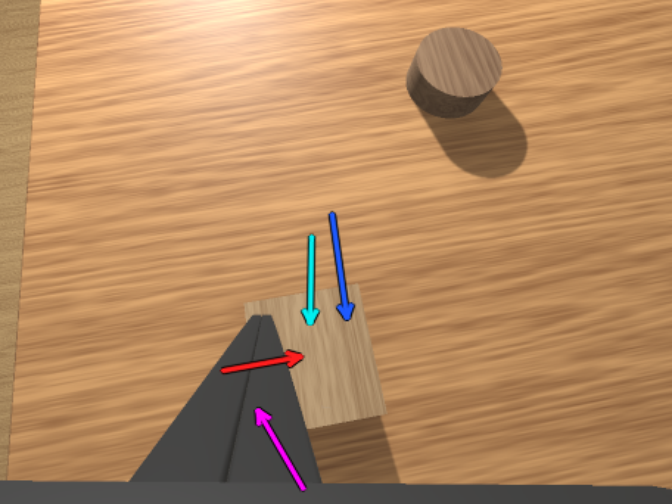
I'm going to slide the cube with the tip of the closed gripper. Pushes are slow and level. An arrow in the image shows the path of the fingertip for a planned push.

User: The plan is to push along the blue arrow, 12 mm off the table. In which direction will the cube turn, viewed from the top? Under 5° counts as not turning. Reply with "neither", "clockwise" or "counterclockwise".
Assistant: clockwise
